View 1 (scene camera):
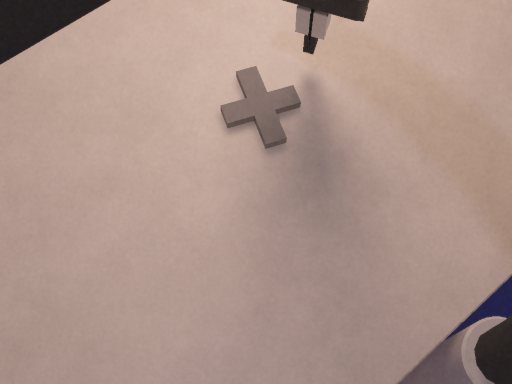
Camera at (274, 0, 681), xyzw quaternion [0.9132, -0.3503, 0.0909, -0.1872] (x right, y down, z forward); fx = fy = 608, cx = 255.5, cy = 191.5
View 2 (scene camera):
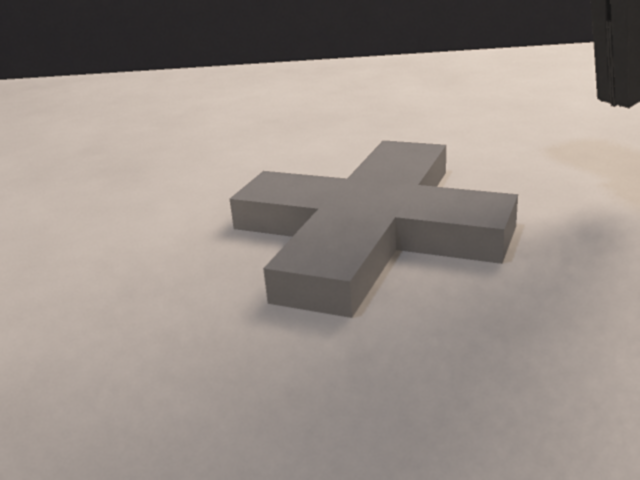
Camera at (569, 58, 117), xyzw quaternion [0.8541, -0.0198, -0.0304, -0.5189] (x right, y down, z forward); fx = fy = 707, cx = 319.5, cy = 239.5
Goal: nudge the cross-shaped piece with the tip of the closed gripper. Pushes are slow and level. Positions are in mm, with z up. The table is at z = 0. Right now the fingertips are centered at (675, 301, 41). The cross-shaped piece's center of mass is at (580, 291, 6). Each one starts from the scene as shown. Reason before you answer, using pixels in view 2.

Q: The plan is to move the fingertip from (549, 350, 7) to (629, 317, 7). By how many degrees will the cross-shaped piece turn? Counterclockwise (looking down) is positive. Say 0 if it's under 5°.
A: Center of mass: (370, 212)
Path: (291, 158) to (489, 174)
Looking along the push, its line passes 42 mm left of the center of mass.
Pushing on the left turns it clockwise.
Answer: -46

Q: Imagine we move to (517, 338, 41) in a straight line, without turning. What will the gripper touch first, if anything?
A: Path of the gripper's tip: (634, 93) to (203, 96)
Height above the table: 41 mm to 41 mm
Nothing is in the way.
Answer: Nothing
